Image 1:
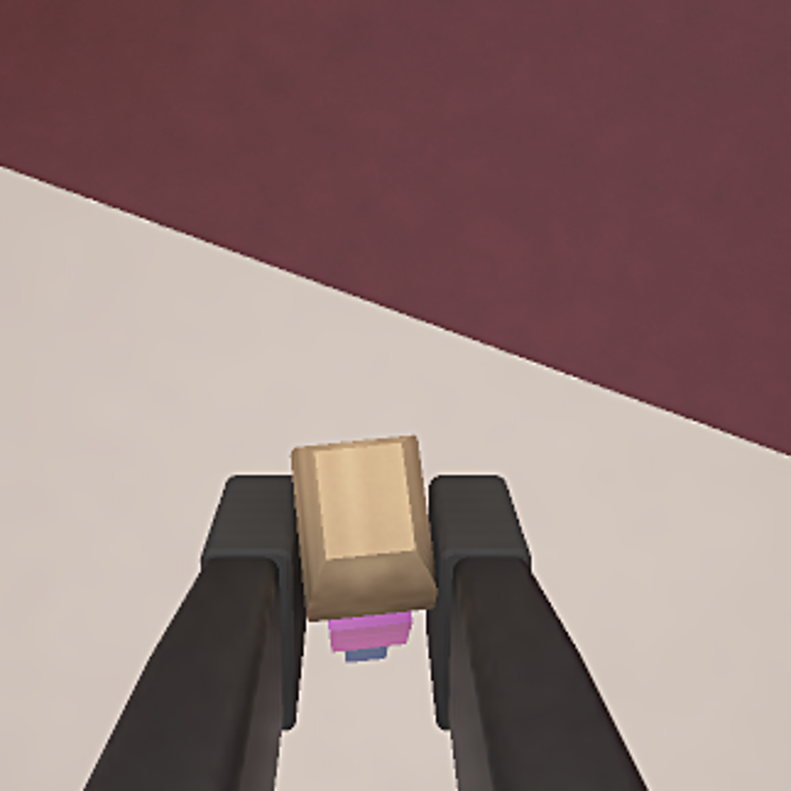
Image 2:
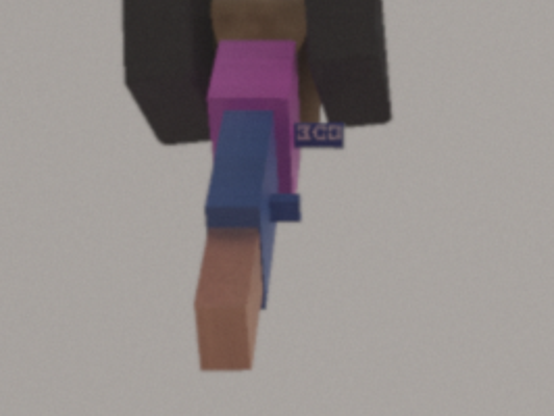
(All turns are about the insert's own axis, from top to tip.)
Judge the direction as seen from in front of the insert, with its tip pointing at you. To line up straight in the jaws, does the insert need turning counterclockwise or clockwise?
Counterclockwise
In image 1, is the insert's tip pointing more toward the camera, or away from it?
Away
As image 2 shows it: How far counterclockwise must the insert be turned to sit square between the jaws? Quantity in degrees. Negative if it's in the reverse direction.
+6
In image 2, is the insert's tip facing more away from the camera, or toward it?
Toward
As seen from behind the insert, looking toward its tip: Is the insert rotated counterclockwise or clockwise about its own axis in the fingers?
Counterclockwise
